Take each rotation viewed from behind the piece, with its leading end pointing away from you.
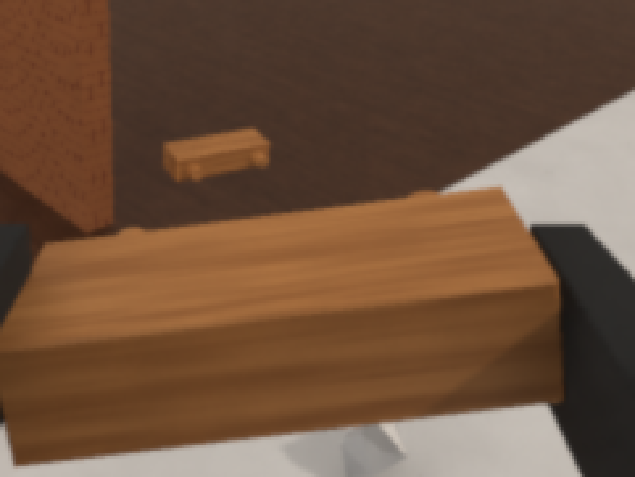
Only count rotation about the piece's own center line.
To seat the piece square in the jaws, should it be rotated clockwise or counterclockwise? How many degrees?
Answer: clockwise, 8 degrees
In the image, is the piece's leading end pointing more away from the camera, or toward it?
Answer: away
